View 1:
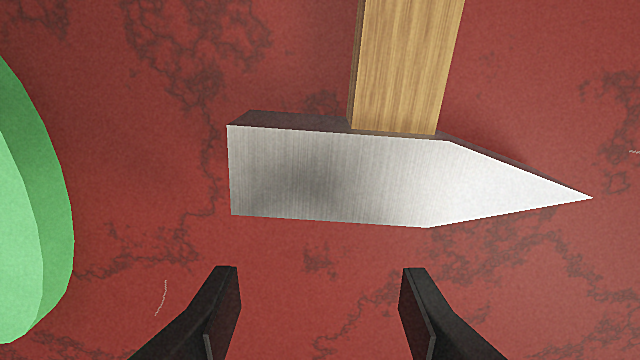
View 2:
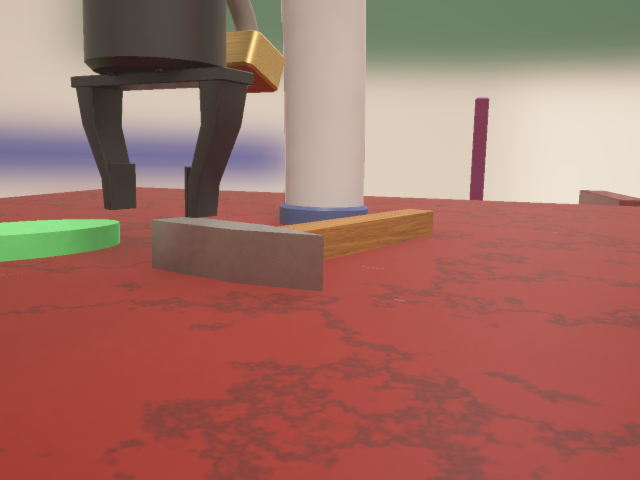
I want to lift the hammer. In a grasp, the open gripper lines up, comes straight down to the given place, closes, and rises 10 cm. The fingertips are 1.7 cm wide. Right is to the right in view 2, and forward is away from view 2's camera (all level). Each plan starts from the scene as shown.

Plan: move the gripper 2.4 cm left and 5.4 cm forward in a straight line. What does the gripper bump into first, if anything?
Nothing

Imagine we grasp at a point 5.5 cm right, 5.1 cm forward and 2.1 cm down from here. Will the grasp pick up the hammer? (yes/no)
yes

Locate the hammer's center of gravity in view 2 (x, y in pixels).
[245, 247]

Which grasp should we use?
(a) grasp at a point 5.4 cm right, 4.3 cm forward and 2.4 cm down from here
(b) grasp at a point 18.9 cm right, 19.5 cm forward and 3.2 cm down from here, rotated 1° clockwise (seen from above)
(a)

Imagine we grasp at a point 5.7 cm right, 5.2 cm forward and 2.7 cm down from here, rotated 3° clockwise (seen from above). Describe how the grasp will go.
It's held firmly, and lifts cleanly.

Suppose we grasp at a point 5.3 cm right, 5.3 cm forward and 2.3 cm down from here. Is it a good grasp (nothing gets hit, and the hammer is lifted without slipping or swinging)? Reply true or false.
true
